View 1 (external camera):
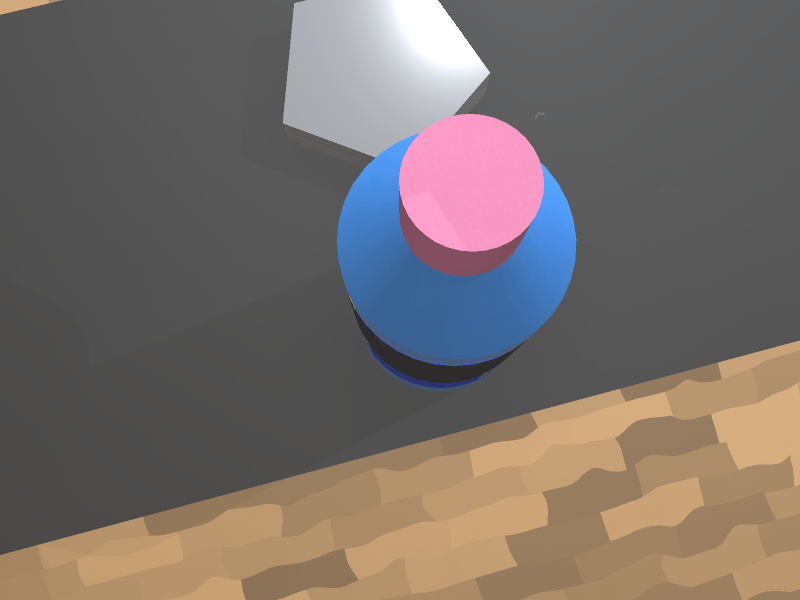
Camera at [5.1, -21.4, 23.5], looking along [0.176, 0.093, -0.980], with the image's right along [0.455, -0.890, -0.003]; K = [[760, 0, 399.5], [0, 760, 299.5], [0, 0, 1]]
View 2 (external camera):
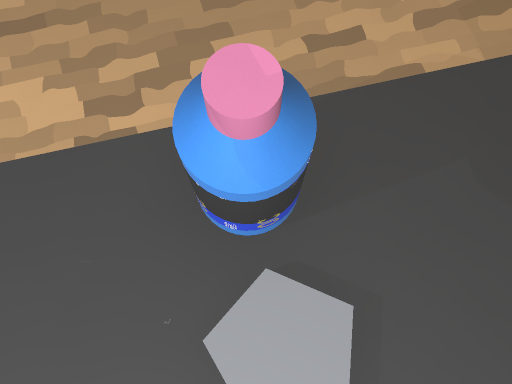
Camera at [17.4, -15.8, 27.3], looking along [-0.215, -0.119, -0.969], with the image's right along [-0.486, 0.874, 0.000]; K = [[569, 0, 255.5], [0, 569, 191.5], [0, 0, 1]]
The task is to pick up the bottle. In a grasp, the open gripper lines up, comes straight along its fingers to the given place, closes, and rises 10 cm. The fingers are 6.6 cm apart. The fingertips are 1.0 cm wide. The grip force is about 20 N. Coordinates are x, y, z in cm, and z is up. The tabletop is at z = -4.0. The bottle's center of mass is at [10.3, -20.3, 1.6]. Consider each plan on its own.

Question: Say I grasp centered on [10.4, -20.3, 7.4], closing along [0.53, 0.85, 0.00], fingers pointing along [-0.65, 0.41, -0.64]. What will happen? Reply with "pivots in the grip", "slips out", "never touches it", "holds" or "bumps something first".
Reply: holds

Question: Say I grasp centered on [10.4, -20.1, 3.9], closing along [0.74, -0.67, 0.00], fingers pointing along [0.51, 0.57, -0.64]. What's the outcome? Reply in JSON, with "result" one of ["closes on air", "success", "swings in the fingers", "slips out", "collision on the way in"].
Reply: {"result": "success"}

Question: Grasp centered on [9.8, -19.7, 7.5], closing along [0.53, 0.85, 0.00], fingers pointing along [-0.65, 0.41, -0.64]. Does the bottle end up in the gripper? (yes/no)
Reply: yes

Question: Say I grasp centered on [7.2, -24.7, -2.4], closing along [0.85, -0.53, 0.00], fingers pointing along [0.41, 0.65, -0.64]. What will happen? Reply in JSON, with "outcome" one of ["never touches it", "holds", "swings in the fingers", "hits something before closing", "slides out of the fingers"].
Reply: {"outcome": "never touches it"}

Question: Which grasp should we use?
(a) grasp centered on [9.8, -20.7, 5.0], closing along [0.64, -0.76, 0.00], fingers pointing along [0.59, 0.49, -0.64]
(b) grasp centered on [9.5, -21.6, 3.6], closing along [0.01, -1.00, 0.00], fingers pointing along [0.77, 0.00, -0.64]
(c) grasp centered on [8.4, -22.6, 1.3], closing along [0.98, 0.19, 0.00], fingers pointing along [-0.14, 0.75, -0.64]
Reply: (a)

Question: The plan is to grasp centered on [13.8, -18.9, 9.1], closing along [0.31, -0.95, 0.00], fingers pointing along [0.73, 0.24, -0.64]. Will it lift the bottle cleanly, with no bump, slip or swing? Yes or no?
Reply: No
